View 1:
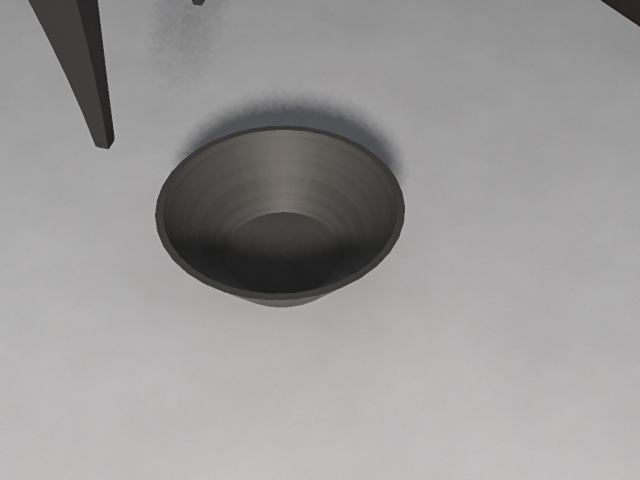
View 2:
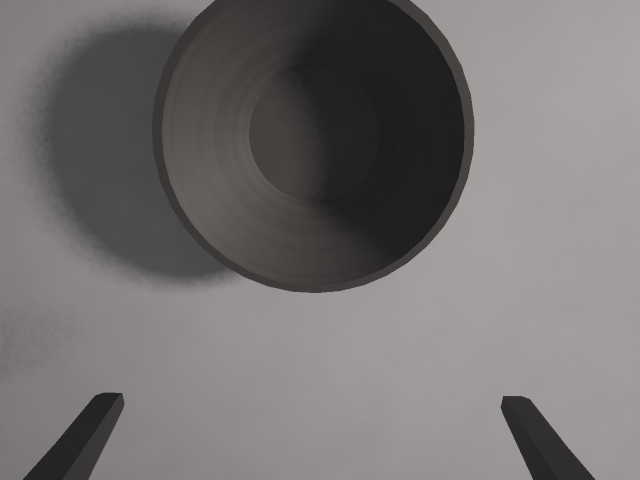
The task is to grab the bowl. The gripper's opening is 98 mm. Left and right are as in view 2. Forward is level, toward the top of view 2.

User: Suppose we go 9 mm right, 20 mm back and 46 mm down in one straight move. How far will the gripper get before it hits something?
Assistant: All the way
